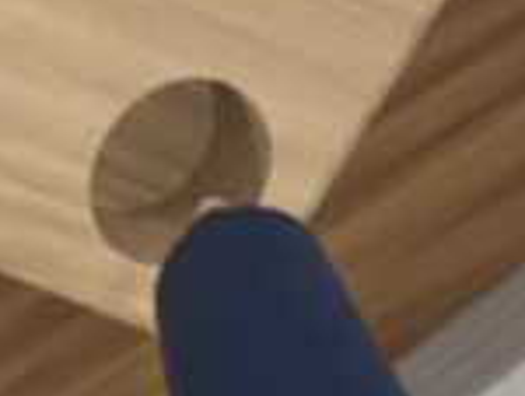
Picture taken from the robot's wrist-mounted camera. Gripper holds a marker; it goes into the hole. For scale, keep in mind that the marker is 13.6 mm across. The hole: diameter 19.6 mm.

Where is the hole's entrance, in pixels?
(179, 176)
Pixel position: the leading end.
(207, 204)
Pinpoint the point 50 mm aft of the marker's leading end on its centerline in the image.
(267, 374)
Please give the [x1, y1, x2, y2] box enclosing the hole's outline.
[89, 77, 271, 266]
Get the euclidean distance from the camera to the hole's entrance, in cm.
16.0 cm
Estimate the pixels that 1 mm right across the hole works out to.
9.1
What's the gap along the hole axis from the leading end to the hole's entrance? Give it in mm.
12.1 mm
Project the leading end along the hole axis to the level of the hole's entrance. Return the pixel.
(179, 175)
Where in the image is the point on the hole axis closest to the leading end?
(207, 205)
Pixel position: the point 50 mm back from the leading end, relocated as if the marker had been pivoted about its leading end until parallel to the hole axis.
(389, 390)
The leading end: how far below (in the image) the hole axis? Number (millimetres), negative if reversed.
-0.1
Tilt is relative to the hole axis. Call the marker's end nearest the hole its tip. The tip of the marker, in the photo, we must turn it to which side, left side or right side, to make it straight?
left
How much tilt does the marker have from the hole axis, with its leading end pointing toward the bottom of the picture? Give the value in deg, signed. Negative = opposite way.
1
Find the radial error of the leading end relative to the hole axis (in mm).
0.1 mm
